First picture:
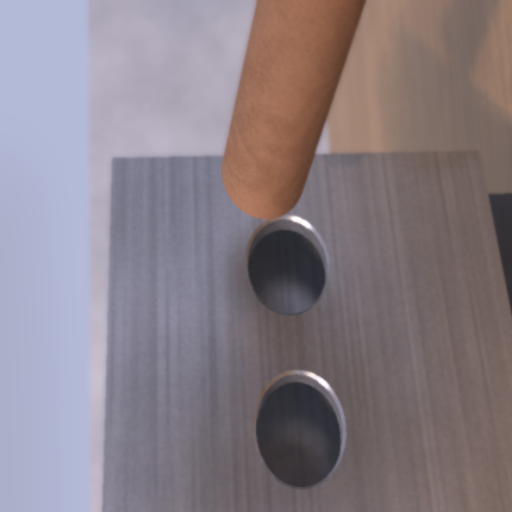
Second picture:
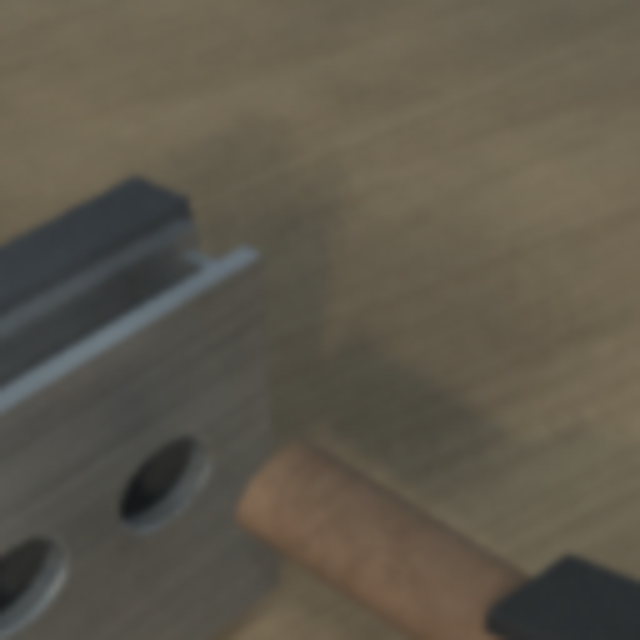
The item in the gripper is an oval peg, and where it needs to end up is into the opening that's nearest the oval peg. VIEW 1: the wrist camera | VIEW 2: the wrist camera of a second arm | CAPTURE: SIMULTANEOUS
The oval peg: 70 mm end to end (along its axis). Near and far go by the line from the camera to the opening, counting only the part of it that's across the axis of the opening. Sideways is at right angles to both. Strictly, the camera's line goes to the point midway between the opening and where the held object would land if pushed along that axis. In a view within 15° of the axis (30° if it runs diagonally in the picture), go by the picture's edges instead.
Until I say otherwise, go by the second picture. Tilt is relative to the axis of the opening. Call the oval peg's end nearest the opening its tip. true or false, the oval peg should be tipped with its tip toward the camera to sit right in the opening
false
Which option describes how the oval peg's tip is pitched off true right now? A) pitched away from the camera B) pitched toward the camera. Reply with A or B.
B
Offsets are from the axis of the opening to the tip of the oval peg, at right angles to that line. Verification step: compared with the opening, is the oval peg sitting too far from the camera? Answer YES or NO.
YES
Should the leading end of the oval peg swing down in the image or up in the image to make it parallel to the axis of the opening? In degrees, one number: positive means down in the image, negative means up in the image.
2
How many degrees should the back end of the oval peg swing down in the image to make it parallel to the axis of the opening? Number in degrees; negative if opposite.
-2
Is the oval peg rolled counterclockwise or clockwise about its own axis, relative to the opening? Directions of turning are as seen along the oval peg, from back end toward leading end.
Clockwise
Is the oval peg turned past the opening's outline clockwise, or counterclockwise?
clockwise
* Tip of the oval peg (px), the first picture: (263, 173)
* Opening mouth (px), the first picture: (287, 263)
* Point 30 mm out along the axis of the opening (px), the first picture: (294, 161)
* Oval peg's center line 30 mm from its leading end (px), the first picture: (302, 30)
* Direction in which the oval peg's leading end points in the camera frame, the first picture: [-0.25, 0.53, 0.81]
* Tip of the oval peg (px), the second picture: (275, 482)
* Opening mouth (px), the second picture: (166, 483)
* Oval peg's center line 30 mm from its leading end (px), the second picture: (435, 584)
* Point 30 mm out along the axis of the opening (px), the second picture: (307, 567)
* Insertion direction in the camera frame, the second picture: [-0.73, -0.33, 0.60]
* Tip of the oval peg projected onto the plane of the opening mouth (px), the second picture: (199, 439)
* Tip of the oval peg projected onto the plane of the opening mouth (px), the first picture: (262, 228)
